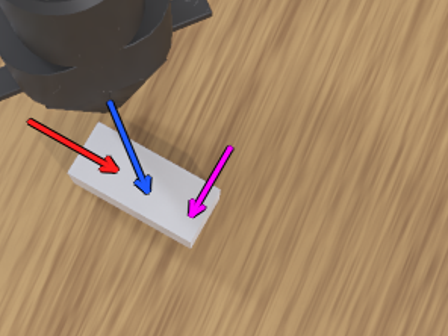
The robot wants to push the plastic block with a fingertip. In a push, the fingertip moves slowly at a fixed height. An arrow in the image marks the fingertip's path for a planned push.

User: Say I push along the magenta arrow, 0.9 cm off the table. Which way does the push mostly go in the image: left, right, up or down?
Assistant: down

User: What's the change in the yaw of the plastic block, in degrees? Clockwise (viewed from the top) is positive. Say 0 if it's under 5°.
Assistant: 32
